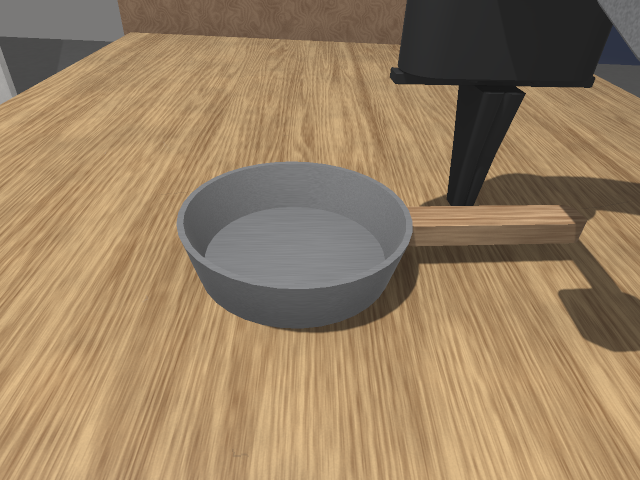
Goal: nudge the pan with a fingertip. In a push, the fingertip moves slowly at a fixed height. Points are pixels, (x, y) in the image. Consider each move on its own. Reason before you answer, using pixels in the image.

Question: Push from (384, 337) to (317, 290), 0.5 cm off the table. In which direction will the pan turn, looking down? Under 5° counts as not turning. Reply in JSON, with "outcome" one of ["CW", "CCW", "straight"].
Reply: Center of mass: (312, 242)
Looking along the push, its line passes 2.2 cm left of the center of mass.
Pushing on the left turns it clockwise.
Answer: {"outcome": "CW"}

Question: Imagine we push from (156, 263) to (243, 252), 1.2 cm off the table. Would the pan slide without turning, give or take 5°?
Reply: Center of mass: (312, 242)
Looking along the push, its line passes 0.1 cm right of the center of mass.
That leaves almost no lever to turn it.
Answer: Yes

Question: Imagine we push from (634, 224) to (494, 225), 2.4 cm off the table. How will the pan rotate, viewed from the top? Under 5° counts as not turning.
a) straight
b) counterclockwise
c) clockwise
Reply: Center of mass: (312, 242)
Looking along the push, its line passes 0.2 cm left of the center of mass.
That leaves almost no lever to turn it.
Answer: a

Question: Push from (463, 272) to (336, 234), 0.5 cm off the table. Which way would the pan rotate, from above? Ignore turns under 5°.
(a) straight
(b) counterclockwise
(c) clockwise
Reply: Center of mass: (312, 242)
Looking along the push, its line passes 2.3 cm right of the center of mass.
Pushing on the right turns it counterclockwise.
Answer: b

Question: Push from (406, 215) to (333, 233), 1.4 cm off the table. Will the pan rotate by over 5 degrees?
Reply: Center of mass: (312, 242)
Looking along the push, its line passes 0.1 cm right of the center of mass.
That leaves almost no lever to turn it.
Answer: No.

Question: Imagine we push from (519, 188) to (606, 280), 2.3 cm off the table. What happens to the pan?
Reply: Center of mass: (312, 242)
Looking along the push, its line passes 14.8 cm left of the center of mass.
Pushing on the left turns it clockwise.
Answer: It slides, and turns clockwise by about 25° (seen from above).
